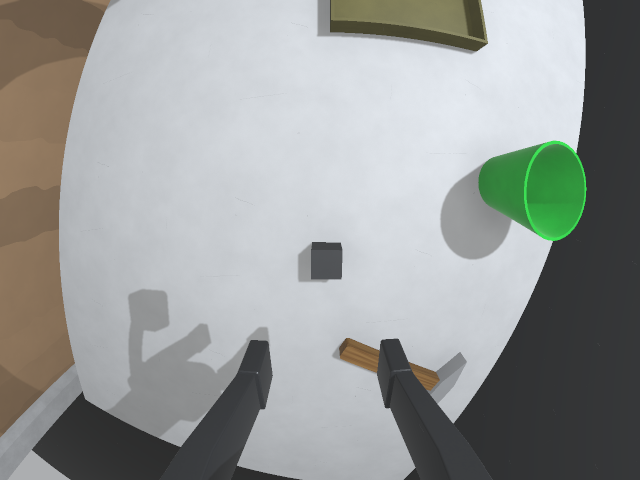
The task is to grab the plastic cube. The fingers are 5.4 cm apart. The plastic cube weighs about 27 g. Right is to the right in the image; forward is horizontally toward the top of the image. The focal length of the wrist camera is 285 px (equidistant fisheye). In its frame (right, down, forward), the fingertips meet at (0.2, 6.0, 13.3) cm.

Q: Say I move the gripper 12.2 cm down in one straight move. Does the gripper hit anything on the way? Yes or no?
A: No
